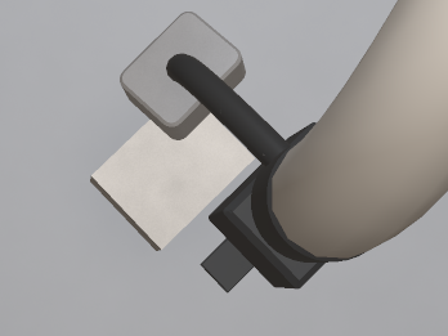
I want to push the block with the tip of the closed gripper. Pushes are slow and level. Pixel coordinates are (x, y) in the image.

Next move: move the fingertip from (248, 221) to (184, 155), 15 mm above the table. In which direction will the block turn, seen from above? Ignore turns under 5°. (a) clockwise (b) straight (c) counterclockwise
c
